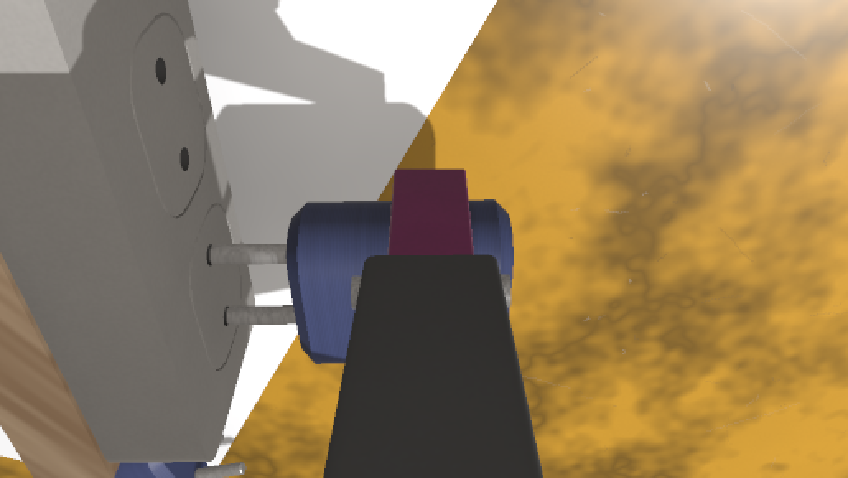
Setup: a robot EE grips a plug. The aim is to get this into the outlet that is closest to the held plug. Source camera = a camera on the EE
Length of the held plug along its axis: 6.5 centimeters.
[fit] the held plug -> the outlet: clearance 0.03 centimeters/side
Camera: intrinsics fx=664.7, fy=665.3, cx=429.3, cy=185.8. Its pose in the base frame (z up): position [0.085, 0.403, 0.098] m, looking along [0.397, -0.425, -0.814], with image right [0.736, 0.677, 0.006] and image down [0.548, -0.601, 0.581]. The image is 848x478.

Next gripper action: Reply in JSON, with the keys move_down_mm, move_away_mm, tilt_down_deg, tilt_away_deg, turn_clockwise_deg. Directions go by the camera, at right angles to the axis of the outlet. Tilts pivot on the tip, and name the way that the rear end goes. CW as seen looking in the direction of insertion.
{"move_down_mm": 0.1, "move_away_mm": -0.1, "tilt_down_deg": 0, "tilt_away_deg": 0, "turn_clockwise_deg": 0}
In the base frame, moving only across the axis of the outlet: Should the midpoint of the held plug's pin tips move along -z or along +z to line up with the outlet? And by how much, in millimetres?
+z, 0.2 mm
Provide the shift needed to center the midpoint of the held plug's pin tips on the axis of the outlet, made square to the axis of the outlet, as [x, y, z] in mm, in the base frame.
[0.0, 0.0, 0.2]
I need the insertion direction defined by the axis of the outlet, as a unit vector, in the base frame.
[-0.73, -0.68, 0.00]
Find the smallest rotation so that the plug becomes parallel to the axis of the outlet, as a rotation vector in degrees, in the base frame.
[0, 0, 0]
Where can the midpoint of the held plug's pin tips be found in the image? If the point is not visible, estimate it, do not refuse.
[219, 286]
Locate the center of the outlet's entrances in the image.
[218, 286]
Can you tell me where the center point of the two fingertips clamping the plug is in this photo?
[430, 274]
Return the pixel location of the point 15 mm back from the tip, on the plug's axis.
[285, 285]
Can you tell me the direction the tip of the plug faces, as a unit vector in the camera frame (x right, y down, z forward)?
[-1.00, 0.01, 0.00]
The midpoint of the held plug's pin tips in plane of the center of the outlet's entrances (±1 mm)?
Yes
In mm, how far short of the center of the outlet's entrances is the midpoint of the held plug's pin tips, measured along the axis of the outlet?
0.2 mm
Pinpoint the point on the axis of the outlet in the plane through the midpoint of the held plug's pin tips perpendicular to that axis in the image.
[219, 286]
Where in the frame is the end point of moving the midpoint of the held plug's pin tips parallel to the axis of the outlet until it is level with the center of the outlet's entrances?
[219, 286]
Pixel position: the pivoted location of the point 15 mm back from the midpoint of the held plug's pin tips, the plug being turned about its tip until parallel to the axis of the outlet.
[285, 285]
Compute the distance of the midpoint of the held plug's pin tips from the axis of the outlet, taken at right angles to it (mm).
0.2 mm
